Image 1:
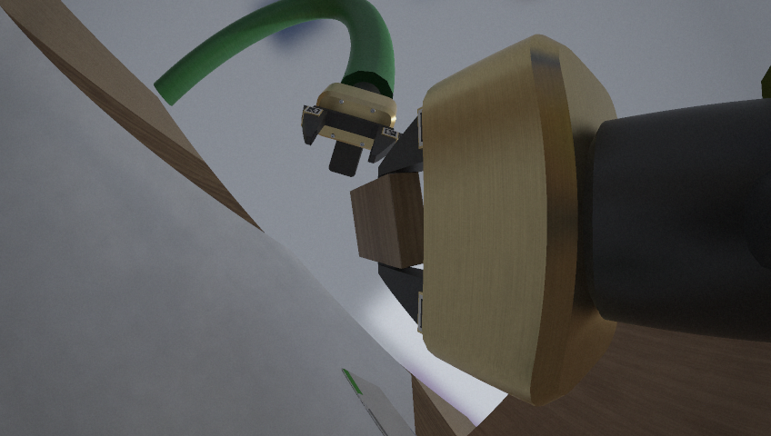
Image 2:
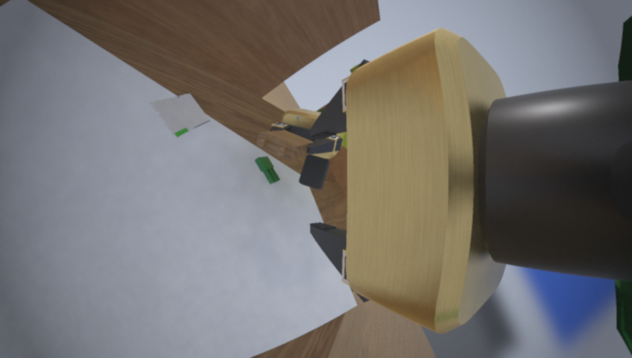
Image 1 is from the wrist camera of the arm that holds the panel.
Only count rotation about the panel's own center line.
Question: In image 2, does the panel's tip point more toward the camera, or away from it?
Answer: Toward
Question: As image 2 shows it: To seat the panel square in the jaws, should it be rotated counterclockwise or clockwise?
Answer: Counterclockwise
